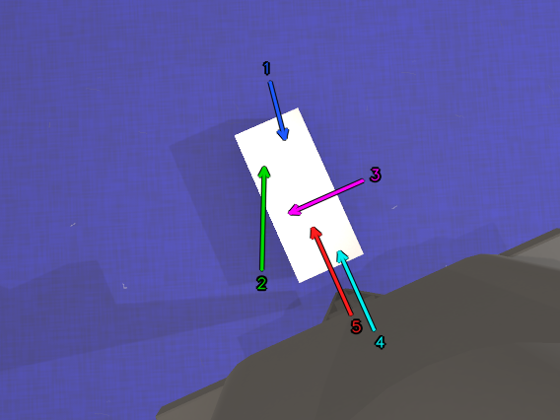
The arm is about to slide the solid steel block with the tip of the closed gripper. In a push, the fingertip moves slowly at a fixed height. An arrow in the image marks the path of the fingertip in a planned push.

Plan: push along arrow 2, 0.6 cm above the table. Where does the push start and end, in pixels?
From (261, 269) to (264, 168)

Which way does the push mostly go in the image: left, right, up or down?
up

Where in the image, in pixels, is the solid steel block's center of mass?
(298, 195)

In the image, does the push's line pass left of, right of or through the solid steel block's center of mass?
Left of it

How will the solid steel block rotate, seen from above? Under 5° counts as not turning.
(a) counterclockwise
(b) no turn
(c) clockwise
c
